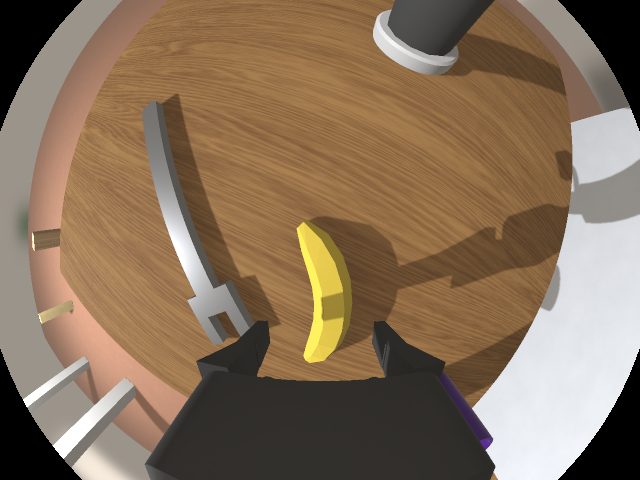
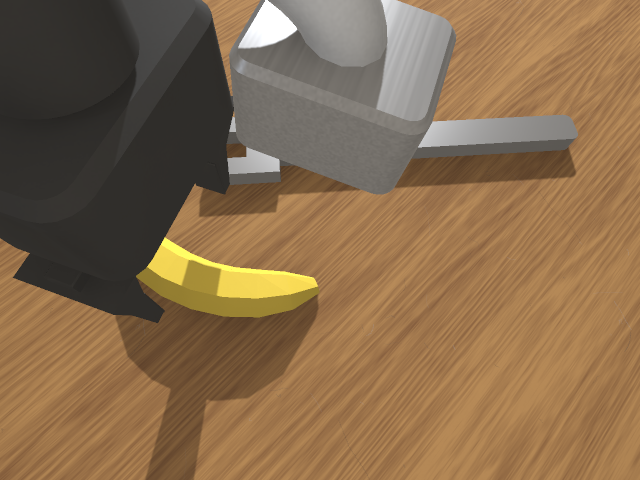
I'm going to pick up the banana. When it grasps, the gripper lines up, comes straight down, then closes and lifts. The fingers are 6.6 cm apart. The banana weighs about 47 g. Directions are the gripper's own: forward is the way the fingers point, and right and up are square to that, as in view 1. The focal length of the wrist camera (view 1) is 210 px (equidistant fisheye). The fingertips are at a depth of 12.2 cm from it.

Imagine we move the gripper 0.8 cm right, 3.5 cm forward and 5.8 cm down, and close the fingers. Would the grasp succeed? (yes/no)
no
